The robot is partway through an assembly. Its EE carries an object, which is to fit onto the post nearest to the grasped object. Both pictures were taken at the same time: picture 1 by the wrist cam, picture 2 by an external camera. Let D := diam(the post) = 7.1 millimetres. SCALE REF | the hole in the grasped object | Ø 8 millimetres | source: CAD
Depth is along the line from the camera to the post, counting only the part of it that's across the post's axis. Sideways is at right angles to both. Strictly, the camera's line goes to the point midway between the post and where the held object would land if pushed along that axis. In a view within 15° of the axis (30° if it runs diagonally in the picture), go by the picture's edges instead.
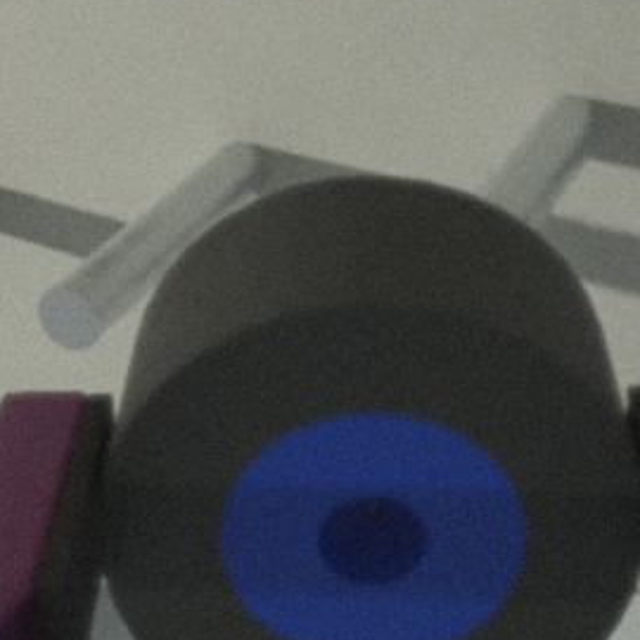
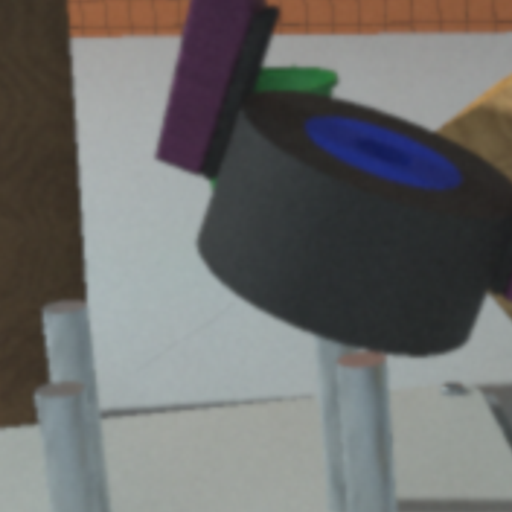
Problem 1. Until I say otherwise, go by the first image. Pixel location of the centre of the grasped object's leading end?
[369, 384]
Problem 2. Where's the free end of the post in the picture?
[446, 288]
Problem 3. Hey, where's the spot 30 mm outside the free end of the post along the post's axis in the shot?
[299, 479]
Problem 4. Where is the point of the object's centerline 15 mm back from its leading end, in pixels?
[371, 495]
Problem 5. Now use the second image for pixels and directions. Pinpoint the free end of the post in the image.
[361, 359]
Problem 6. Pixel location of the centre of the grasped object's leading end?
[332, 289]
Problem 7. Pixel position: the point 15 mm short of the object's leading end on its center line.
[369, 189]
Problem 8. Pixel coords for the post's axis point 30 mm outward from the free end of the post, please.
[347, 146]
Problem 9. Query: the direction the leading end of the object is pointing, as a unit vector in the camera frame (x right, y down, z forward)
[-0.32, 0.85, 0.43]
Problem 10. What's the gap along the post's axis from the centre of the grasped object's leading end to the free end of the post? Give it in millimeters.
11.2 mm
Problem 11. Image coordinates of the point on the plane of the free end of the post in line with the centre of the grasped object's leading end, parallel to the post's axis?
[338, 368]
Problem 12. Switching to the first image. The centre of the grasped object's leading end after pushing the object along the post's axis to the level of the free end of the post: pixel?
[419, 320]
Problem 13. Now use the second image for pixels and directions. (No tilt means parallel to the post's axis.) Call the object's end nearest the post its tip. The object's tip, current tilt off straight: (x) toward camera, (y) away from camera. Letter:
y
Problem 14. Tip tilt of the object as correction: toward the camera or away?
As correction, the tip should be tilted 5° toward the camera.
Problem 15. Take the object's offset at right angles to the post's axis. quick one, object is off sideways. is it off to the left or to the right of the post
to the left
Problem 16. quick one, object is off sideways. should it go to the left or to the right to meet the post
to the right
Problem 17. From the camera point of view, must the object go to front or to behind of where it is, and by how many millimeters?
To behind, 3.2 mm
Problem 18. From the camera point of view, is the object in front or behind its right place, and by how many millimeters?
In front, 3.2 mm
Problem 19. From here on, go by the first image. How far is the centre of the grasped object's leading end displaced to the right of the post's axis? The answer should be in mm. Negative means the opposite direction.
-0.2
